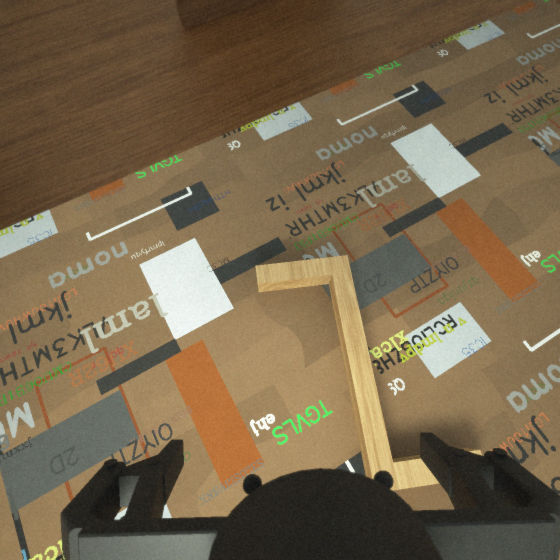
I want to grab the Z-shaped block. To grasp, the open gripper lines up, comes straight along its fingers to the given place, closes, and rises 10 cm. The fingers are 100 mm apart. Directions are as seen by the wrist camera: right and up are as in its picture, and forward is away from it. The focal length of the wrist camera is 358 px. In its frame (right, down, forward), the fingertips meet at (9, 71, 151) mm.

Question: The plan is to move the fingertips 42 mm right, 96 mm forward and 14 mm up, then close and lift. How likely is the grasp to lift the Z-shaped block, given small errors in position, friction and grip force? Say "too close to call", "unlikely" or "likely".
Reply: likely

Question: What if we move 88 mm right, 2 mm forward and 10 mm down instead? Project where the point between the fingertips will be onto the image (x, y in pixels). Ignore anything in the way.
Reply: (508, 469)

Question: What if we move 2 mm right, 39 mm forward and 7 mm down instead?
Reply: (301, 427)

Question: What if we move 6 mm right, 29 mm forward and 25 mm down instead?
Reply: (311, 471)
